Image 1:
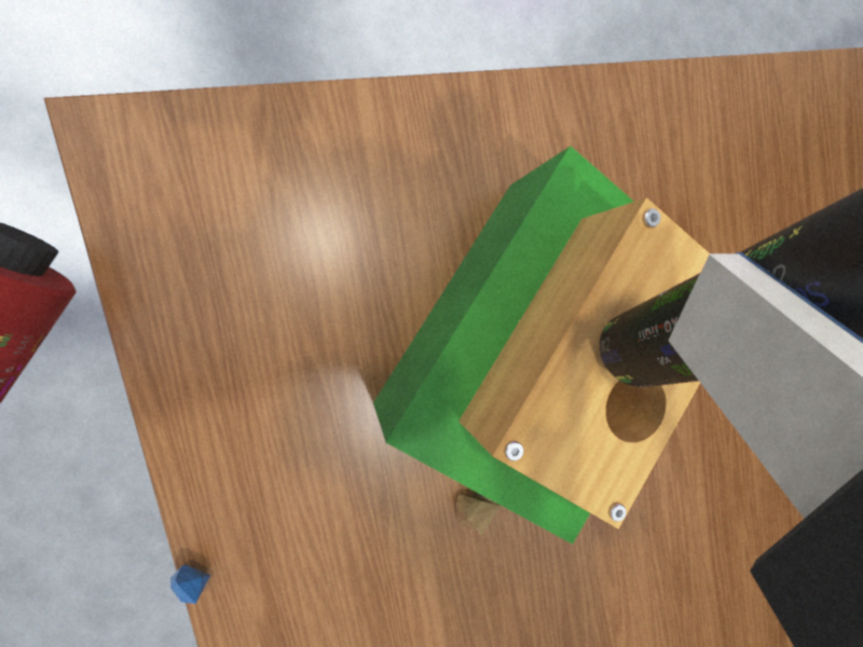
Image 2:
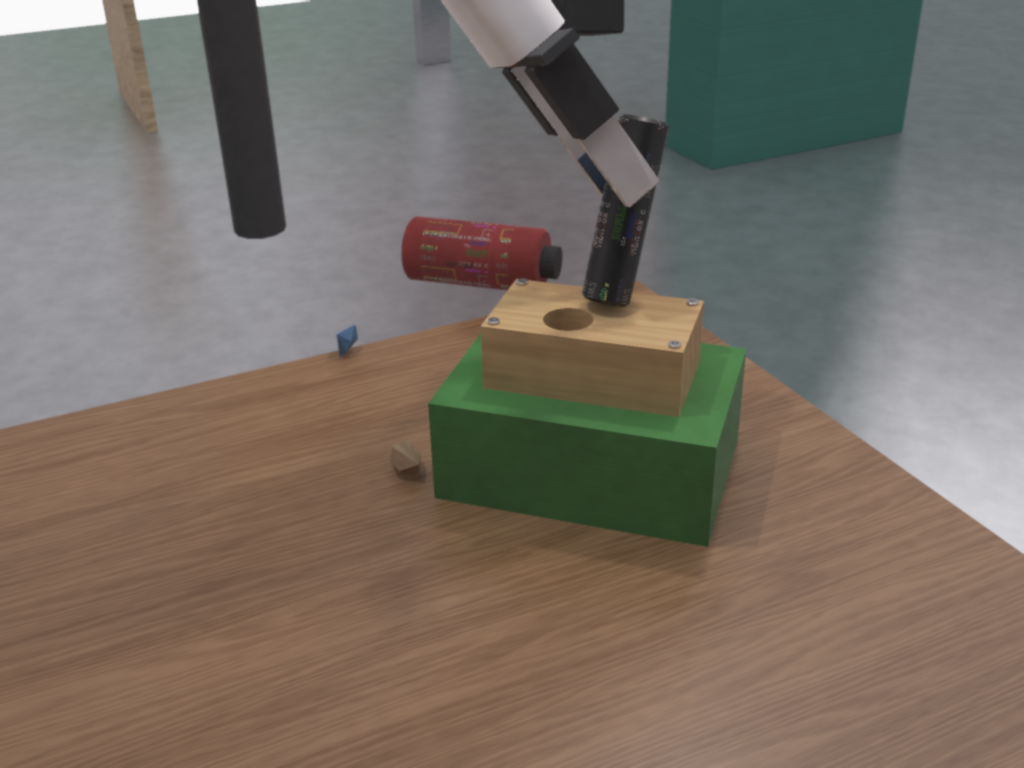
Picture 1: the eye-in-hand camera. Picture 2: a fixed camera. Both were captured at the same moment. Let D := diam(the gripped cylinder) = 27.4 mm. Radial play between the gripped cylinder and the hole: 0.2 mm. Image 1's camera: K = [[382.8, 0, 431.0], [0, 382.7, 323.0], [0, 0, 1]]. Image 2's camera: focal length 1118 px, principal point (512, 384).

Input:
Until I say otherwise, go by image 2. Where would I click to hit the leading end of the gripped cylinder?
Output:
(605, 301)
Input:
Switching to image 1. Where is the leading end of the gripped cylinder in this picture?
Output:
(634, 349)
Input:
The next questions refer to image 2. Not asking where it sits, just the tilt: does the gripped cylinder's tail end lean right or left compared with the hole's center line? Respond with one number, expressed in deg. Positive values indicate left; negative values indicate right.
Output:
-11.2
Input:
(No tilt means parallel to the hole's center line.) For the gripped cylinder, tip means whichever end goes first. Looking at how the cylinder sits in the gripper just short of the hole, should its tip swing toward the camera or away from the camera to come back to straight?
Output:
Its tip should swing 18.9° away from the camera.
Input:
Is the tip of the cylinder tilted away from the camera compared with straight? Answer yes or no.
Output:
no
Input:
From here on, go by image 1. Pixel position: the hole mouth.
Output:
(636, 407)
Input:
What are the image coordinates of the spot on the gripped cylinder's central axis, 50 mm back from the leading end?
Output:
(740, 317)
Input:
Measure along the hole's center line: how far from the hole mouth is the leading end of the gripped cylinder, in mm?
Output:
4 mm
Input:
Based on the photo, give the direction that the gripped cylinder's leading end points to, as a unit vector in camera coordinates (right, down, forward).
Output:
[0.01, 0.22, 0.98]
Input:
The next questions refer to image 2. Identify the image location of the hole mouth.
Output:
(568, 319)
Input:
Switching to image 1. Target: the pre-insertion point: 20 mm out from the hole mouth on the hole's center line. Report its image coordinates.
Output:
(681, 424)
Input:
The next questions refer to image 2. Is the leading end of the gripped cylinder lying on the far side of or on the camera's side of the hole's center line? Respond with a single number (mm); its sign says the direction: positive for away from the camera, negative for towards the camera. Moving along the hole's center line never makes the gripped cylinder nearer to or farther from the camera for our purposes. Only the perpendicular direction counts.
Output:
13
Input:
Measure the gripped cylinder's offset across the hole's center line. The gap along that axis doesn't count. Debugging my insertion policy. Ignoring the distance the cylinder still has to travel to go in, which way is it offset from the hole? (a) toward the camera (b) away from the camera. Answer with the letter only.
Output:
b
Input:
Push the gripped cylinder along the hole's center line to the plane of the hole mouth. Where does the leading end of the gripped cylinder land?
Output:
(604, 309)
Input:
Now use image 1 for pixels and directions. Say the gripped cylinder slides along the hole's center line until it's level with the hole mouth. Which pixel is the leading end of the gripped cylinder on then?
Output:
(625, 348)
